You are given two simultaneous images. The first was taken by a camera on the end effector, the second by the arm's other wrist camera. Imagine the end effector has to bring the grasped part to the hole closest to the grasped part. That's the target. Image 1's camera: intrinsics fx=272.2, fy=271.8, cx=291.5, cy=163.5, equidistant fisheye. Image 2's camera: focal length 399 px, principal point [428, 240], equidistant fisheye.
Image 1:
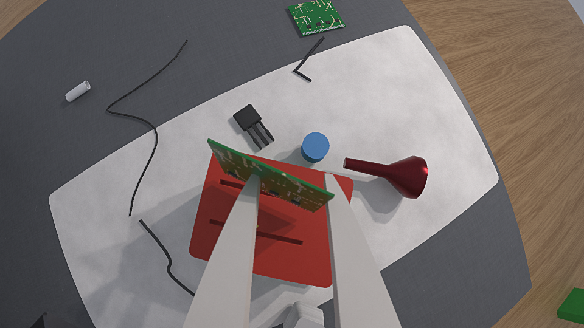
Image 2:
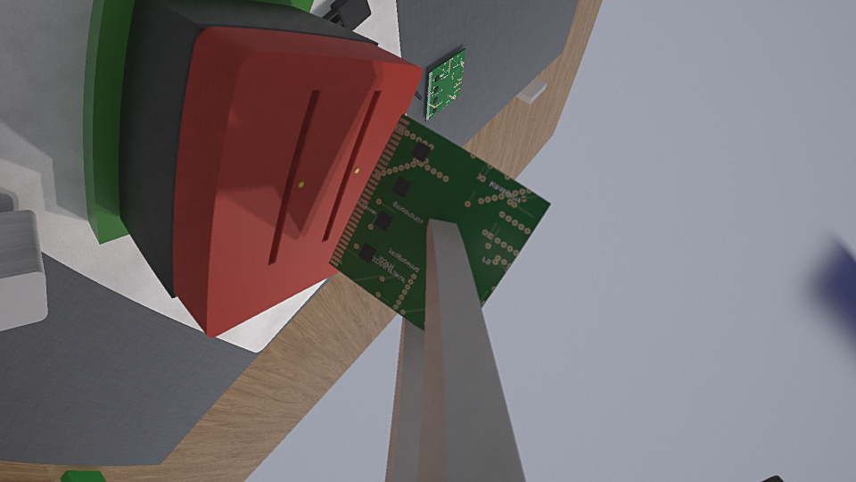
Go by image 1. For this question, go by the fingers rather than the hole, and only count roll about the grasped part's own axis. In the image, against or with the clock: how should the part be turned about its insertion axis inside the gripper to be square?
against the clock
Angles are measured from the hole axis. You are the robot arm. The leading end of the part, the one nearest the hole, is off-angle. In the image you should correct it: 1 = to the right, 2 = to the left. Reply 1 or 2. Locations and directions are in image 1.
1
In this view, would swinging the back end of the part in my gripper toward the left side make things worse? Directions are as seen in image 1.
No
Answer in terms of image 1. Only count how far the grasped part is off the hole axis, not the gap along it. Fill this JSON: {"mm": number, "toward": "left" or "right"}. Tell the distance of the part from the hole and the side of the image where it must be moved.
{"mm": 3.1, "toward": "left"}
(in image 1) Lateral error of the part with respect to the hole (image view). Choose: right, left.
Right
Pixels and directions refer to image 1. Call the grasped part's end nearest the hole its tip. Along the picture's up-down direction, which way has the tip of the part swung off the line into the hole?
Downward
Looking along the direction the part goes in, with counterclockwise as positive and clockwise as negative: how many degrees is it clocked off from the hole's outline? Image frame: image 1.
-11°
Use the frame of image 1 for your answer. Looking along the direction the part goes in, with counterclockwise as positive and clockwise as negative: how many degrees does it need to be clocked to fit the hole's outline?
11°
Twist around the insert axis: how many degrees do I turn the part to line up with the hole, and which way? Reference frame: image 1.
11°, counterclockwise
